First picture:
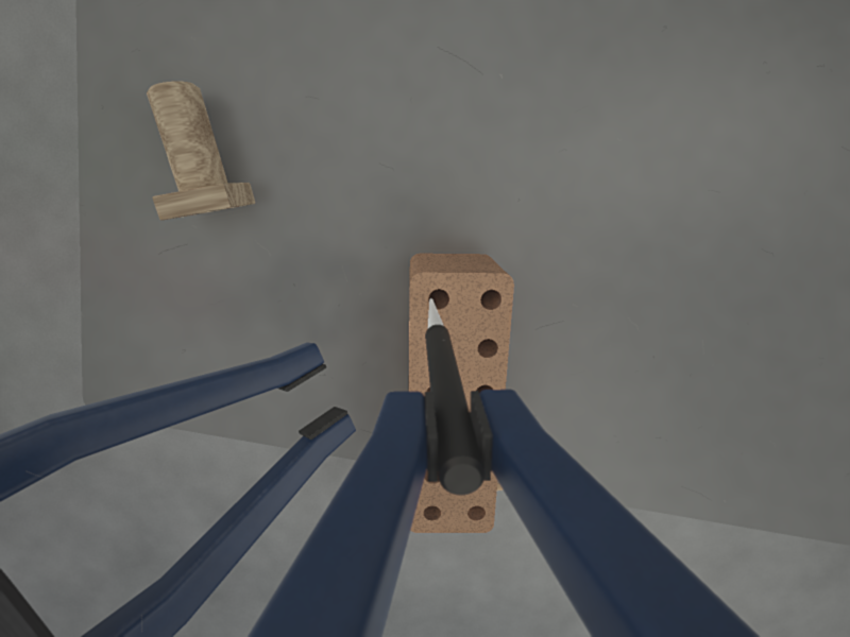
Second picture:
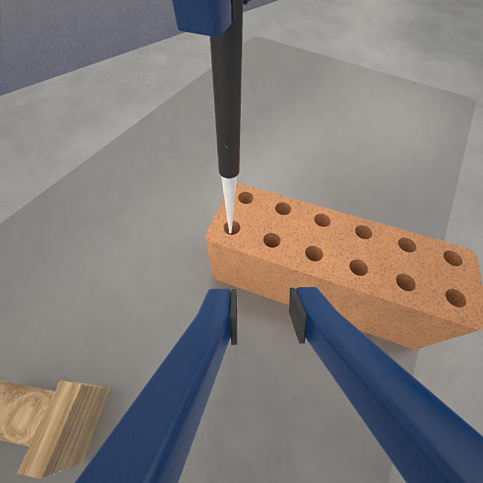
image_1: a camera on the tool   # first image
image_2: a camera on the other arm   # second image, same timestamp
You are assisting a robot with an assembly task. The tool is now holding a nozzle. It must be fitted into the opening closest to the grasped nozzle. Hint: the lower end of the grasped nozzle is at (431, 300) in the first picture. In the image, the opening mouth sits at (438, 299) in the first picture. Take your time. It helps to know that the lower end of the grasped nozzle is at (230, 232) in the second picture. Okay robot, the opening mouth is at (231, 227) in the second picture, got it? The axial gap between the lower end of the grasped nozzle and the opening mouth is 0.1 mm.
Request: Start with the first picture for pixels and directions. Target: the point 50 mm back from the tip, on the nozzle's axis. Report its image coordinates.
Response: (437, 337)
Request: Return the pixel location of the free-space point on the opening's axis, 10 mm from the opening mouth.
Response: (440, 305)
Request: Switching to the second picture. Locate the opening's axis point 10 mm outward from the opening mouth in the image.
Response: (231, 217)
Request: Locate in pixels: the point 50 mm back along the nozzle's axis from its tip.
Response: (229, 167)
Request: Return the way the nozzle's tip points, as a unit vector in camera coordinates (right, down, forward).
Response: [-0.02, 0.53, 0.85]
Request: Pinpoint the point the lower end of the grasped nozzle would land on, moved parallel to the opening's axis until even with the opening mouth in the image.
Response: (230, 232)
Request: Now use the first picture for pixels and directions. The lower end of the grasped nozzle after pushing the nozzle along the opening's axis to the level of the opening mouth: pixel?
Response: (431, 300)
